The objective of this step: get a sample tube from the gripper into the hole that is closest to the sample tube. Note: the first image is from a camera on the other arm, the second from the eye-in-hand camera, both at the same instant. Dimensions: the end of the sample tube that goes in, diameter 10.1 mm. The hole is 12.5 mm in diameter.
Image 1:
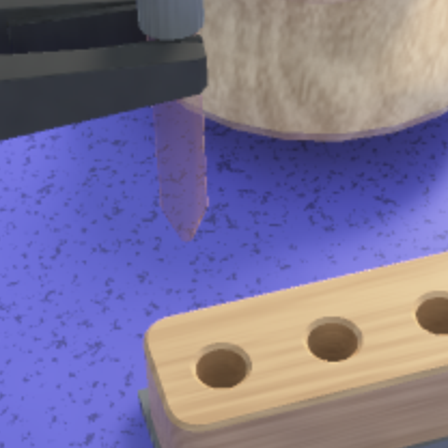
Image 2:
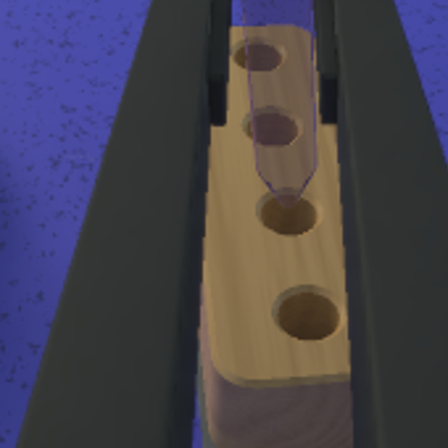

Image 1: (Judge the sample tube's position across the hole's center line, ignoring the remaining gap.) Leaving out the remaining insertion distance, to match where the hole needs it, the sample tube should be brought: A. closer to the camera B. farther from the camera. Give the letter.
A
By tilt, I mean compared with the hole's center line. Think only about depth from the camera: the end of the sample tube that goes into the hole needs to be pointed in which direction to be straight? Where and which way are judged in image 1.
Away from the camera
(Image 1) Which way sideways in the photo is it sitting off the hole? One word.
left
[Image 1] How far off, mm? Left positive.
7 mm
